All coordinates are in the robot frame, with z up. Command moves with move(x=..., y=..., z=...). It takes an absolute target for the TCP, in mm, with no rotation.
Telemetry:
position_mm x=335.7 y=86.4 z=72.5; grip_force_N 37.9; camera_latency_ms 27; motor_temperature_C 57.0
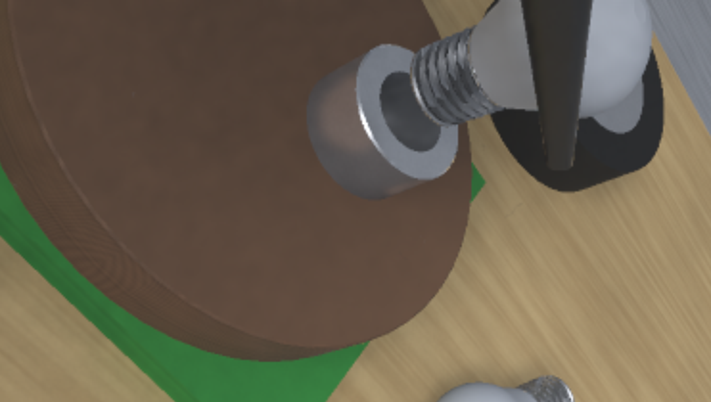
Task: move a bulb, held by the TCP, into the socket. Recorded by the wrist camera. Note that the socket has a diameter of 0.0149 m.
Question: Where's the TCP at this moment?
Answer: x=335.7 y=86.4 z=72.5
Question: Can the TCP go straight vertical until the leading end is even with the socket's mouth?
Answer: move(x=335.7, y=86.4, z=60.2)
